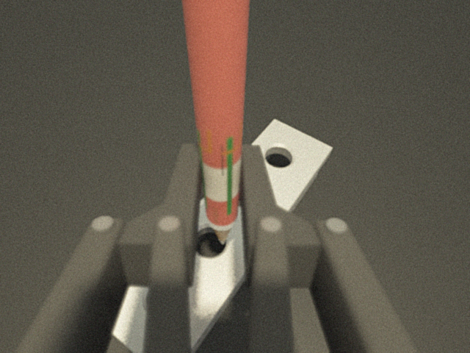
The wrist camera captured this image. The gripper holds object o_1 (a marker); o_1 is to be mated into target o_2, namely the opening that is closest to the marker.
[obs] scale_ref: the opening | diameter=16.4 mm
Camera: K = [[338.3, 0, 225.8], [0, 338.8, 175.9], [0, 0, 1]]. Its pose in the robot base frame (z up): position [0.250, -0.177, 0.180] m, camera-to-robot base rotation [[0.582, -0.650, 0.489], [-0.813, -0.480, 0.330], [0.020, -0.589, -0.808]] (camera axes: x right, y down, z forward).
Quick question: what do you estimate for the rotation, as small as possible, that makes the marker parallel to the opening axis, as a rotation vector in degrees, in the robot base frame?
[0, 2, 0]
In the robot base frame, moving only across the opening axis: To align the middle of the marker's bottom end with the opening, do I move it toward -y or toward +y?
+y
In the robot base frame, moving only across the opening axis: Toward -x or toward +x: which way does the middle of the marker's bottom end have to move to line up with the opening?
-x
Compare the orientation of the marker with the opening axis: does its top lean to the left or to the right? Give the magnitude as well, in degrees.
1.4° left
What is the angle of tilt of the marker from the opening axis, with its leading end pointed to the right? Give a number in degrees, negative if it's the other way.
1.4
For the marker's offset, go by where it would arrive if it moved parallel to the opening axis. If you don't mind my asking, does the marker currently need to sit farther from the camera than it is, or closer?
farther
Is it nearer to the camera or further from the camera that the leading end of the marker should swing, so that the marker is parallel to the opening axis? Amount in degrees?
1.5° nearer
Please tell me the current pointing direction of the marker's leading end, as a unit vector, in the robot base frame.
[0.04, 0.00, -1.00]
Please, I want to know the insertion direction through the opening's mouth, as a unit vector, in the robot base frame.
[0.00, 0.00, -1.00]
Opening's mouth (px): (209, 240)
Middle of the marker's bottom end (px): (222, 242)
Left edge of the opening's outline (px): (193, 240)
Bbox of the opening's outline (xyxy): [193, 225, 226, 256]
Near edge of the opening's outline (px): (209, 256)
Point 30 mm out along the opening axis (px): (208, 208)
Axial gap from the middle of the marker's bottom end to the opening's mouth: 1.1 mm
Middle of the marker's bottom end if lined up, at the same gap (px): (209, 239)
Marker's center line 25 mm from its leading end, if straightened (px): (223, 217)
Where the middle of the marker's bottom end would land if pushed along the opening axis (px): (222, 243)
